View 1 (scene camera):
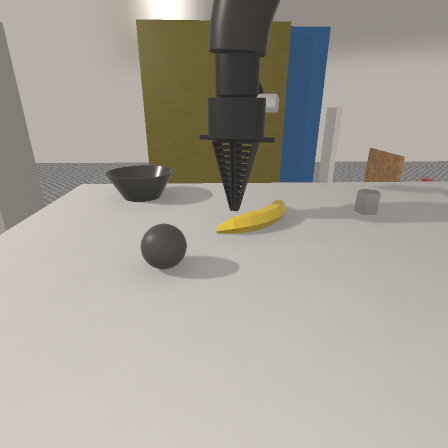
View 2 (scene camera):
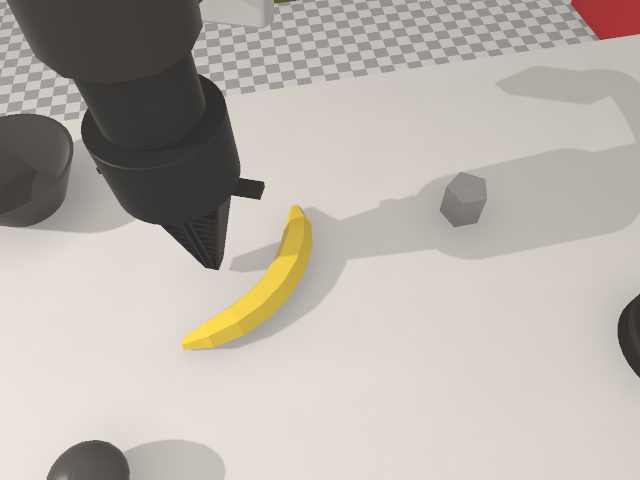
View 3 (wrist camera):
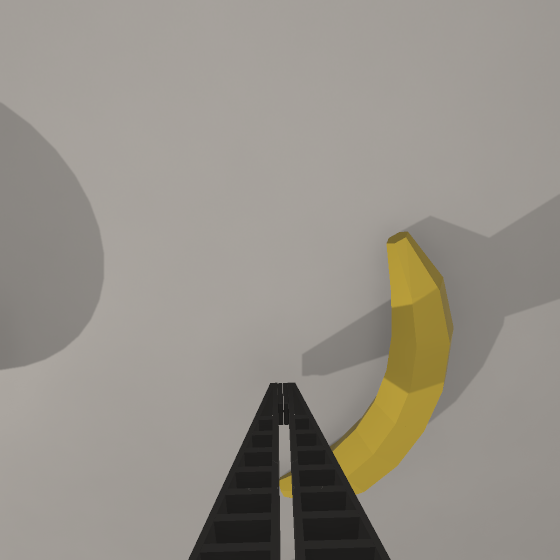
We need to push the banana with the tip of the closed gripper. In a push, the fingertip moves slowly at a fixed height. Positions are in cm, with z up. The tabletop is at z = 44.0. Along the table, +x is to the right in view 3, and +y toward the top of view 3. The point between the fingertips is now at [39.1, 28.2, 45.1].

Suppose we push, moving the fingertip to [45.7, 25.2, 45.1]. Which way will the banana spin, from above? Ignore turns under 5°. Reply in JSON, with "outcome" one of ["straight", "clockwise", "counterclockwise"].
{"outcome": "counterclockwise"}

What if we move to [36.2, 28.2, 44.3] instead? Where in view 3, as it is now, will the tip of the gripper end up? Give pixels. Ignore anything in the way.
[222, 383]

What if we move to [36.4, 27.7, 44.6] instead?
[225, 396]

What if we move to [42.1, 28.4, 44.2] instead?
[343, 377]

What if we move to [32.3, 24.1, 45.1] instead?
[148, 459]
